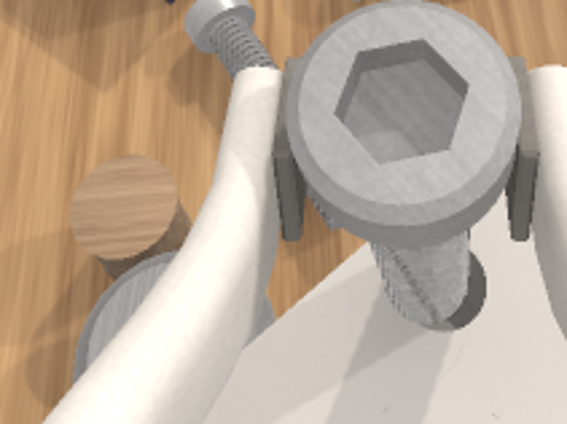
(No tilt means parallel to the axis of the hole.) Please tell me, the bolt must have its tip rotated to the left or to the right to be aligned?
To the left.

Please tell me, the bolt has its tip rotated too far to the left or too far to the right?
Too far to the right.

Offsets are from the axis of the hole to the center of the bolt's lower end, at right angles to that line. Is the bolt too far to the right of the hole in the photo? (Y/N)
N

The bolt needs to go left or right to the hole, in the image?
Right

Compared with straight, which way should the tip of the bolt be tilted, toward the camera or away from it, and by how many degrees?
Toward the camera, 6°
